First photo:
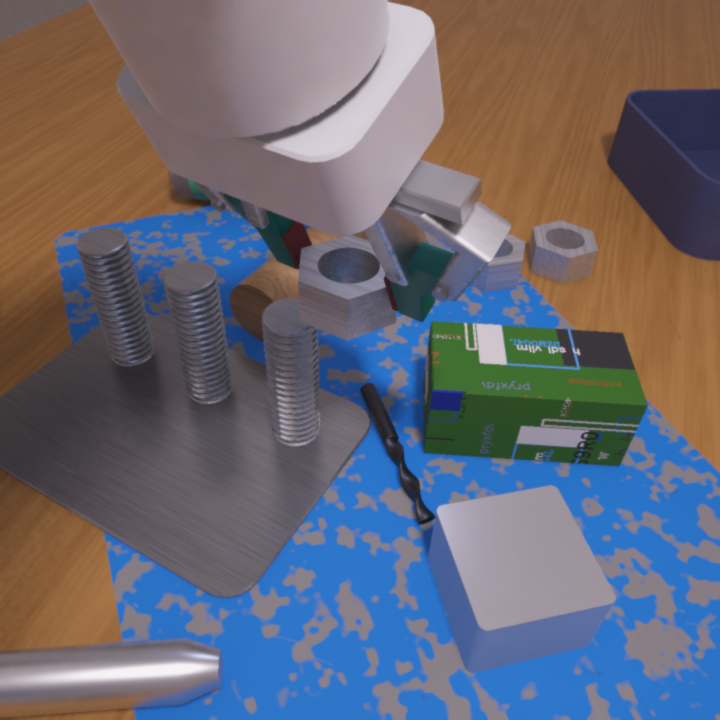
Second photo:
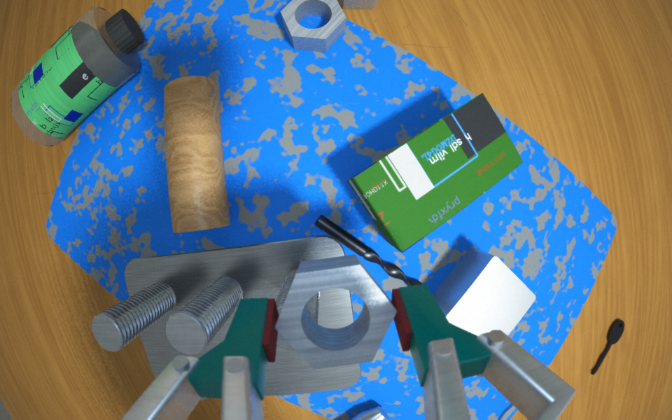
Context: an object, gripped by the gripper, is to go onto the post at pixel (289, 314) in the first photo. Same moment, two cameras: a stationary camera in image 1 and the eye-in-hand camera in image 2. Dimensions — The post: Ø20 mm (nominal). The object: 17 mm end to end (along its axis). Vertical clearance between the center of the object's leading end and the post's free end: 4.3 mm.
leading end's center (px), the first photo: x=348, y=306
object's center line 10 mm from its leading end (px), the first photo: x=348, y=282
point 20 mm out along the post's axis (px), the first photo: x=286, y=267
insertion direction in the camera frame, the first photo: [-0.03, 0.73, 0.68]
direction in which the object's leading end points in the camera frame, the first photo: [-0.03, 0.73, 0.68]
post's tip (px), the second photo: x=290, y=328
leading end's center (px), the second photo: x=334, y=302
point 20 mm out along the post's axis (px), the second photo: x=284, y=354
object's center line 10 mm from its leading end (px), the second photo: x=335, y=312
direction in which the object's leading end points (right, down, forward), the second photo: [-0.04, -0.04, 1.00]
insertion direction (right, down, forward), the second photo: [-0.04, -0.04, 1.00]
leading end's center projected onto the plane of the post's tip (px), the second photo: x=334, y=298
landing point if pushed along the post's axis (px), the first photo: x=347, y=315
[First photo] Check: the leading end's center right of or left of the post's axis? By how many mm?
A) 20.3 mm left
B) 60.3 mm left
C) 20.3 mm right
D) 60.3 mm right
C
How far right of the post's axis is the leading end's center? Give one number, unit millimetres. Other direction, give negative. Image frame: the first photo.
+20.3
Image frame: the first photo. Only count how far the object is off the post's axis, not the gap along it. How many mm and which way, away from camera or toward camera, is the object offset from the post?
1.2 mm toward the camera.
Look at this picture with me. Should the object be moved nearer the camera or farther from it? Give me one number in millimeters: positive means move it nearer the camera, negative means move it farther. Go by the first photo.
-1.2 mm
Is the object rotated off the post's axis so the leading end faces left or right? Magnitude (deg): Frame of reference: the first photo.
0°
